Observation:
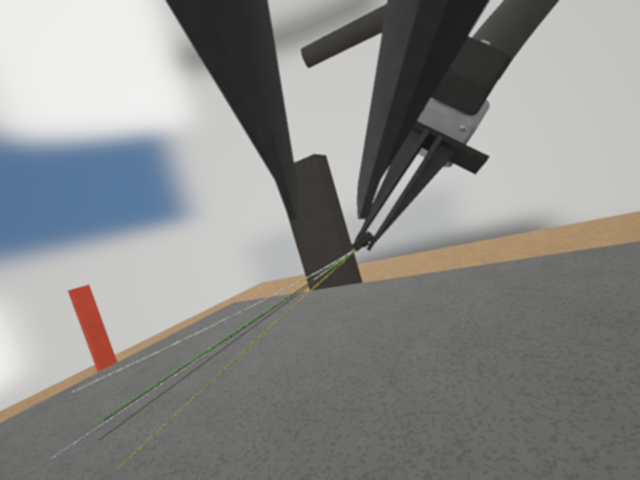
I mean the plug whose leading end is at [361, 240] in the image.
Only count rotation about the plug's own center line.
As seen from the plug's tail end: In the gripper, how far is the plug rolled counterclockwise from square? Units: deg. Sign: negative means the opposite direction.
19

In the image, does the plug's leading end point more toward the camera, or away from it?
Toward

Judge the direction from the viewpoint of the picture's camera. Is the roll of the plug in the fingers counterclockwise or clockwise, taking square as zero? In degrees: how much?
19 deg clockwise

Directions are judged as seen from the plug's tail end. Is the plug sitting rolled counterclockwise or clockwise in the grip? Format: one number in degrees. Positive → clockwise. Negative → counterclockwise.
-19
